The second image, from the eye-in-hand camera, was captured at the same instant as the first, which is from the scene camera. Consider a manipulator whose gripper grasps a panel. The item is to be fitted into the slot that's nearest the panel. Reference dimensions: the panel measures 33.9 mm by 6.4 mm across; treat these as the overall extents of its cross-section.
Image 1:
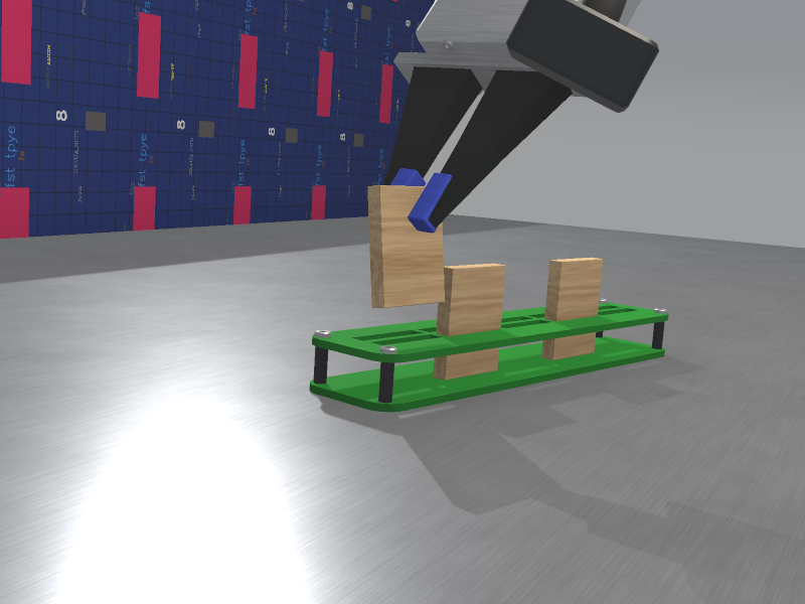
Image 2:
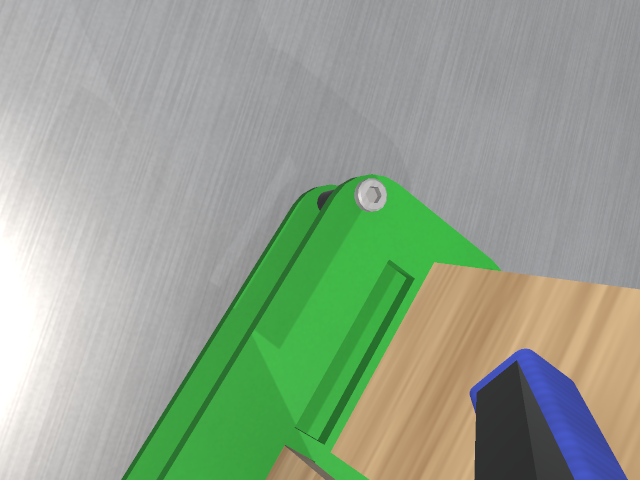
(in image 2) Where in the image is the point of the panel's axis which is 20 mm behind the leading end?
[491, 398]
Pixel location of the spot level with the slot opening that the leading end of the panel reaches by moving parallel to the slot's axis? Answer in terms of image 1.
[407, 339]
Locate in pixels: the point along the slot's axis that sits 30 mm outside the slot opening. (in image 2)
[462, 382]
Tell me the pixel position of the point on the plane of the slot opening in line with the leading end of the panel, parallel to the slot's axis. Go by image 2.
[358, 349]
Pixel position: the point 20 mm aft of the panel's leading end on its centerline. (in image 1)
[407, 251]
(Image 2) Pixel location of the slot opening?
[357, 349]
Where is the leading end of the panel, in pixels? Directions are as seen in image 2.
[396, 362]
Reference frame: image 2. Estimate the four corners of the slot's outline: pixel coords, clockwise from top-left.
[389, 259], [414, 278], [324, 444], [294, 427]
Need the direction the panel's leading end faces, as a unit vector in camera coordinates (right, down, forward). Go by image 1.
[0.03, 1.00, 0.05]
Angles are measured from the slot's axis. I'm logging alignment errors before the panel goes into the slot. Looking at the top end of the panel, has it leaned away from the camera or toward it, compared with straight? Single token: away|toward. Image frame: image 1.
away
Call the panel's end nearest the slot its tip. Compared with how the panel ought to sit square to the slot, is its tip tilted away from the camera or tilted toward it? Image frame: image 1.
Toward it
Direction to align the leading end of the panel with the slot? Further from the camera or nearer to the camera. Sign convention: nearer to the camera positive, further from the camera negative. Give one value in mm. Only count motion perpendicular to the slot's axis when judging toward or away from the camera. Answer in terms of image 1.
0.1
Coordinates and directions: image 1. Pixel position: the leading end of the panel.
[409, 304]
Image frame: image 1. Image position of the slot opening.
[407, 339]
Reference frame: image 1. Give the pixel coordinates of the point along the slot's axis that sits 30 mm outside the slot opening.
[412, 260]
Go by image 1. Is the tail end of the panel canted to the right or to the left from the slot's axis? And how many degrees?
5.8 deg left
